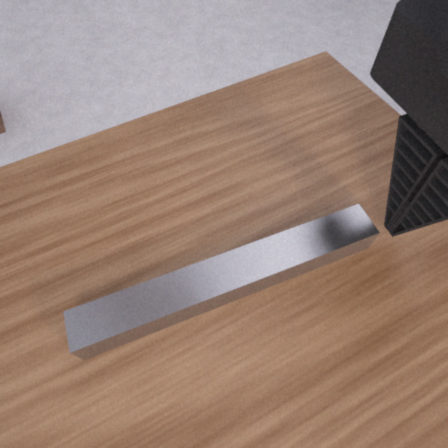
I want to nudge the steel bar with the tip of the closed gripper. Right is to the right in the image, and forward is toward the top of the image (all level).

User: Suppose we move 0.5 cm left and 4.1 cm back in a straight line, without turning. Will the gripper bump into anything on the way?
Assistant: No.
